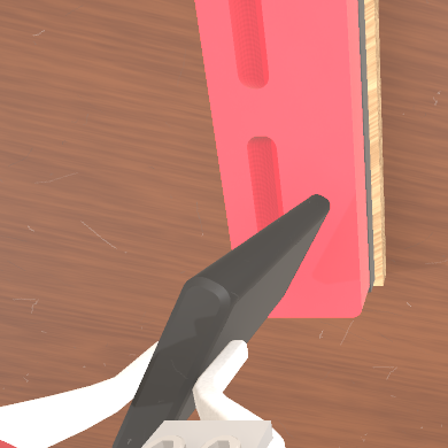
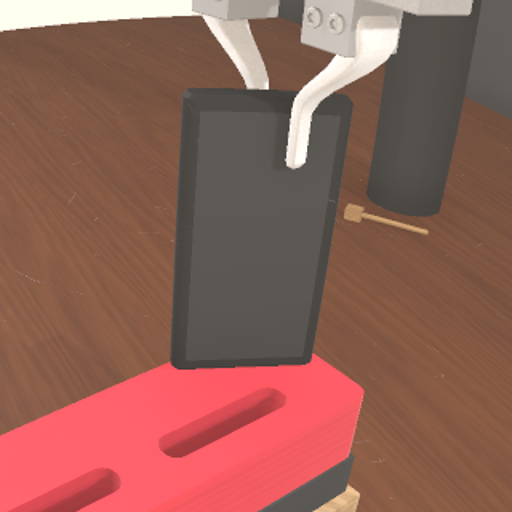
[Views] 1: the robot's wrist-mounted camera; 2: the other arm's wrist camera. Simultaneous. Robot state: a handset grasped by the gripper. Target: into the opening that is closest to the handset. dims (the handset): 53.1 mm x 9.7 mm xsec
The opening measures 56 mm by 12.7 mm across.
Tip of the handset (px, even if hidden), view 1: [296, 248]
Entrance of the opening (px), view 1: [268, 201]
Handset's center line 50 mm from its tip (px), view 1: [254, 291]
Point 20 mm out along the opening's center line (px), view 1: [251, 210]
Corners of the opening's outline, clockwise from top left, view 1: [245, 136], [275, 136], [288, 261], [261, 261]
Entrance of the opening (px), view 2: [225, 420]
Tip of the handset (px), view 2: [241, 361]
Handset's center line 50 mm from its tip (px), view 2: [254, 241]
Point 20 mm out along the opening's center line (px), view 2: [229, 375]
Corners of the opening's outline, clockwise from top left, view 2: [151, 441], [270, 384], [293, 401], [173, 462]
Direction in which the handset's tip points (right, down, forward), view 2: [-0.06, 0.74, 0.67]
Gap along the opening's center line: 9.9 mm
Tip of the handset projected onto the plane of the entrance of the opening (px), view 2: [238, 382]
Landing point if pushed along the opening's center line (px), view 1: [302, 242]
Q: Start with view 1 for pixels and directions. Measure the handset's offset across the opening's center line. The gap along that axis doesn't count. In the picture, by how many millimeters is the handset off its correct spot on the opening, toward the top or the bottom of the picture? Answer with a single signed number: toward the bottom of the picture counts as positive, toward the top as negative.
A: +18.6 mm
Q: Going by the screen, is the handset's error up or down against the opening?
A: The error is down on the screen.
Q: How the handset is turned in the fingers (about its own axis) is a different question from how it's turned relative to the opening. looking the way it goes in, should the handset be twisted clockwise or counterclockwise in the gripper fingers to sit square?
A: counterclockwise
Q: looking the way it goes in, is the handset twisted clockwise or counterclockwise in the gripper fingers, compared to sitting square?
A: clockwise
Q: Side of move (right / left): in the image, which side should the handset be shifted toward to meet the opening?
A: Left
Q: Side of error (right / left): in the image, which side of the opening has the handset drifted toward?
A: Right
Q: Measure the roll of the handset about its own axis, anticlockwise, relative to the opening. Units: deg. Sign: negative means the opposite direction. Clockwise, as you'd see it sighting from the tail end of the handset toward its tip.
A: -31
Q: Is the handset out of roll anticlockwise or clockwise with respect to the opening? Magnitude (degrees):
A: Clockwise, 31°
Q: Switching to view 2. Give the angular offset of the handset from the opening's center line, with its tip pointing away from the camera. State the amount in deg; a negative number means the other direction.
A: 0
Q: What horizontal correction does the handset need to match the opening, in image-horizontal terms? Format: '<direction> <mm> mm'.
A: left 3.5 mm
